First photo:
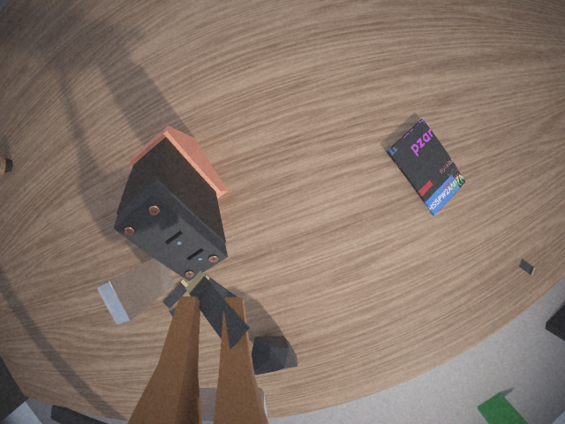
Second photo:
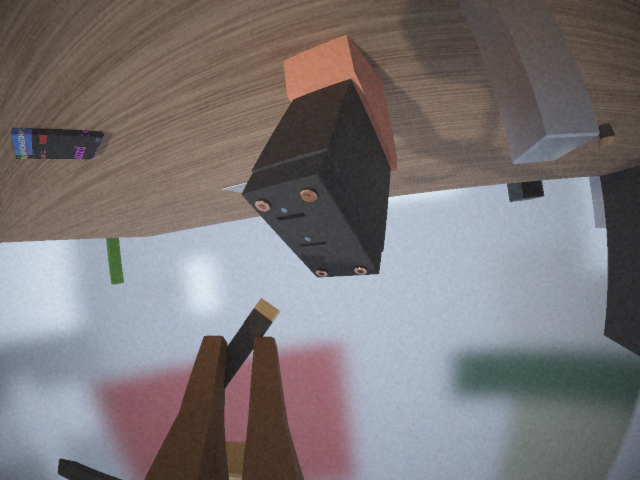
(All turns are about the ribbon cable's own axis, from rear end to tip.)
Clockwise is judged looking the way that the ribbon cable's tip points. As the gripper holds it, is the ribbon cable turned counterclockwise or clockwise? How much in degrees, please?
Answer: counterclockwise, 35°
